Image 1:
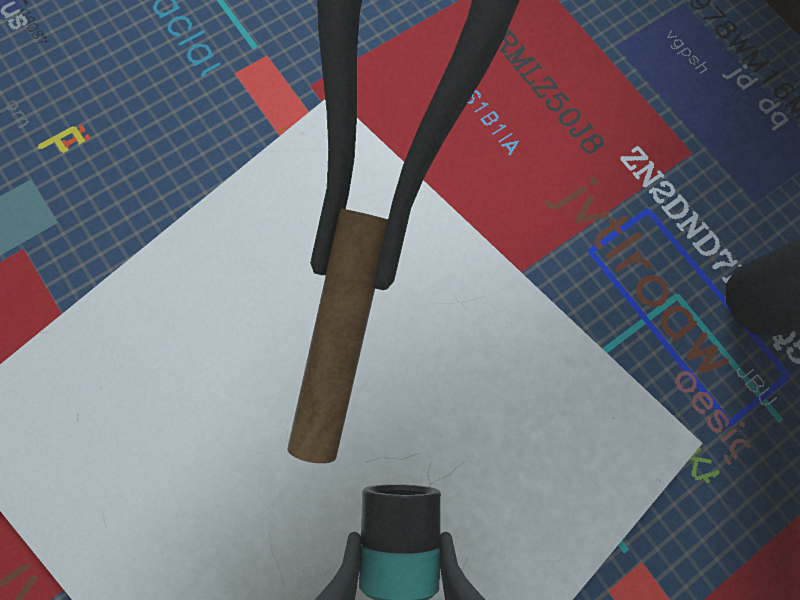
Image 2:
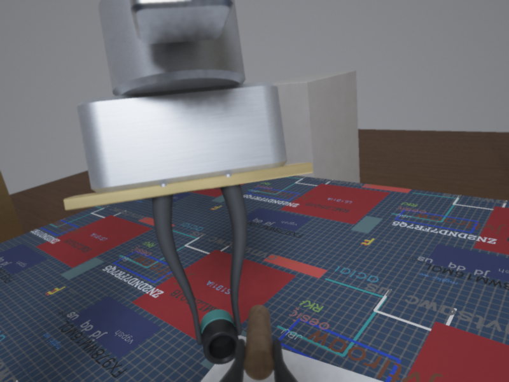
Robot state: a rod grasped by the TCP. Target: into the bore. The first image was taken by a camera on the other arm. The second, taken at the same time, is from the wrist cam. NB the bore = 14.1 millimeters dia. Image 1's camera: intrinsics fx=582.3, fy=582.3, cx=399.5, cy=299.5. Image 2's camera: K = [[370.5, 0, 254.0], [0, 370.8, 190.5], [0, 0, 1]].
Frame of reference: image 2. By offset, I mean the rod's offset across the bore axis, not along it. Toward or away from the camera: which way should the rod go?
Away from the camera
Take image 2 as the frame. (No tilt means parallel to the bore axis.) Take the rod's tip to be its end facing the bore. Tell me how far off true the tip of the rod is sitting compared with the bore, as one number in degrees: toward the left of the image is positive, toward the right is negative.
-9°
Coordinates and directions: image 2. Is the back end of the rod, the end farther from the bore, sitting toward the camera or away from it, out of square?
Toward the camera
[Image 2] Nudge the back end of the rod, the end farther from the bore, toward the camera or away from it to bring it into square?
Away from it
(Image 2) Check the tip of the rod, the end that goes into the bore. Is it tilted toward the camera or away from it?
Away from it
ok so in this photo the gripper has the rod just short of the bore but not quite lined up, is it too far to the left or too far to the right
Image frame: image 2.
too far to the right
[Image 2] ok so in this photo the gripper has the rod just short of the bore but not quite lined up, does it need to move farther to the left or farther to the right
farther to the left
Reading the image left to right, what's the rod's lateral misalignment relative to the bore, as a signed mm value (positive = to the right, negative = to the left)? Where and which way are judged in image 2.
+23.1 mm
